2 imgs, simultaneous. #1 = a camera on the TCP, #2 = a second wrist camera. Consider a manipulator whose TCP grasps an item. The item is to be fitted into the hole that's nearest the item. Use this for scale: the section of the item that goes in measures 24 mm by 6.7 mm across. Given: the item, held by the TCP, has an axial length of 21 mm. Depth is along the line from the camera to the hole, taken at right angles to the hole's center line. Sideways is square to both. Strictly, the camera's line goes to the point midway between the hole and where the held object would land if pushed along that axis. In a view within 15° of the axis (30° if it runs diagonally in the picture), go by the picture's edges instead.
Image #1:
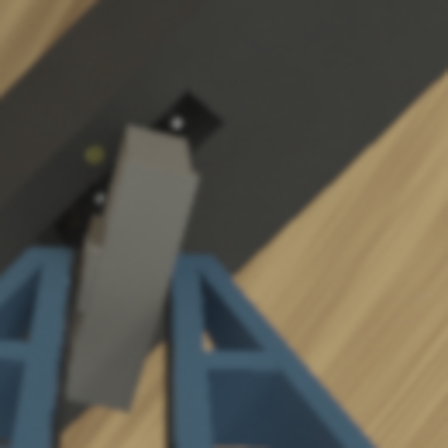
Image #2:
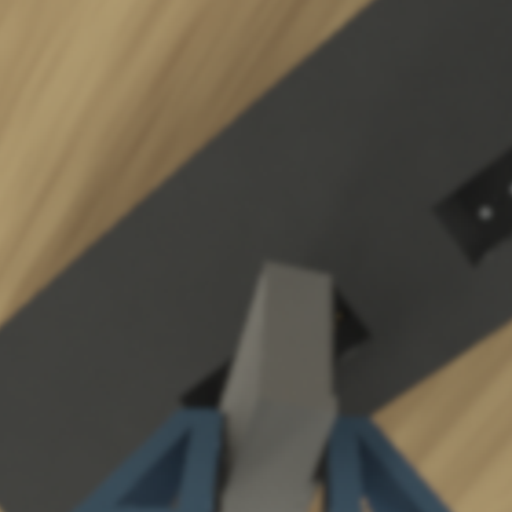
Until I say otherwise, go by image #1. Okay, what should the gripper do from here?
Tilt the item's back end 8 deg to the right and 29 deg away from the viewer, pivoting on its leading end. Twist it 31 deg clockwise, as seen from its back end. Shift the item 3.1 mm to the right and 2.7 mm toward the viewer. Then guide it straight in.
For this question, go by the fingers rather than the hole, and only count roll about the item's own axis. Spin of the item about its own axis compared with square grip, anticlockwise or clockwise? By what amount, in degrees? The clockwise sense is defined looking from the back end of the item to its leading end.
12 deg clockwise
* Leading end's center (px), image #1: (129, 232)
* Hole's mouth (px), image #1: (130, 181)
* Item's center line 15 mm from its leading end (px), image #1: (128, 274)
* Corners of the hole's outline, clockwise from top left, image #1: (34, 239), (187, 89), (225, 122), (75, 267)
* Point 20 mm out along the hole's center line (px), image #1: (198, 288)
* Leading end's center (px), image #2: (270, 352)
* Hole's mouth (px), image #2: (271, 370)
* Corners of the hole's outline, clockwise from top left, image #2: (176, 398), (332, 282), (374, 338), (215, 450)
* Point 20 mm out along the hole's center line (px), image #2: (190, 436)
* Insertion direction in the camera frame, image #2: [0.43, -0.28, 0.86]
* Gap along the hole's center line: 4.4 mm
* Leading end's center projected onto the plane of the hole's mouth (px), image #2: (286, 340)
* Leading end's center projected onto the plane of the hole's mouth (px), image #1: (116, 209)
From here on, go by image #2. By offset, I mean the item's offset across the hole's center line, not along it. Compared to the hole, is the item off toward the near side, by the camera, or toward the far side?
Toward the near side, 3.8 mm.
